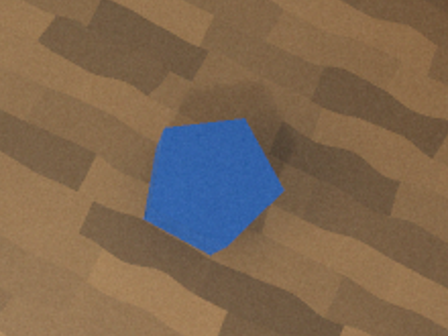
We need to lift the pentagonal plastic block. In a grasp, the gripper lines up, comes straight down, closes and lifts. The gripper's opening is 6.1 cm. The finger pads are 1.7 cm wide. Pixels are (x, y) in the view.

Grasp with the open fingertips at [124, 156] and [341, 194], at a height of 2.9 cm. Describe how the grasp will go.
The fingers miss it, and close on air.
